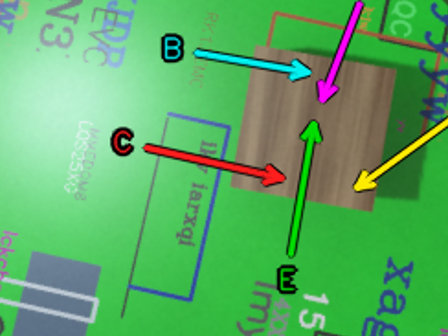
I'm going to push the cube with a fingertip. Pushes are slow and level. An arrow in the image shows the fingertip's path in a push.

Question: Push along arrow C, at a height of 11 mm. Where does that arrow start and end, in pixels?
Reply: From [146, 147] to [281, 178]

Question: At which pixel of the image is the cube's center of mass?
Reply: [312, 125]

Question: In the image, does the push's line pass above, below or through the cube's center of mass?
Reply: Below it

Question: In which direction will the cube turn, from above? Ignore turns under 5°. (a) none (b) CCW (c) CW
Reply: b
